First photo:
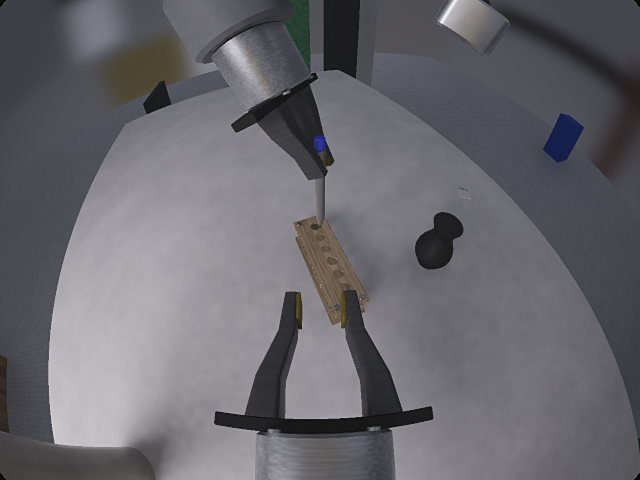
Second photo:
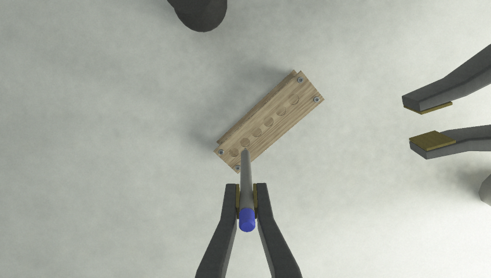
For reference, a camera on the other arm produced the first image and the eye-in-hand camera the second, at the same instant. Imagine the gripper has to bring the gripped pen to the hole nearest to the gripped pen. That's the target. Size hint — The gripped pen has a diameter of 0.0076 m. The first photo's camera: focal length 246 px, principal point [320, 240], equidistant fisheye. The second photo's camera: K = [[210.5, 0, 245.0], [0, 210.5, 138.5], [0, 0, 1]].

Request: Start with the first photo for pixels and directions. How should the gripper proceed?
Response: It's lined up and straight, so push it straight in.
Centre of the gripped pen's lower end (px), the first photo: [320, 227]
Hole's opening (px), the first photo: [320, 237]
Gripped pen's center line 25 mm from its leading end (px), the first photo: [320, 208]
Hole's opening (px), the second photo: [245, 142]
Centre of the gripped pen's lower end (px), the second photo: [245, 148]
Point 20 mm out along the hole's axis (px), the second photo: [245, 150]
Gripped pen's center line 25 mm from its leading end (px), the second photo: [245, 160]
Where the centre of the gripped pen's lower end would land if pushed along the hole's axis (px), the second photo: [245, 142]
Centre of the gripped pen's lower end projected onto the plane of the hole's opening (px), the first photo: [320, 237]
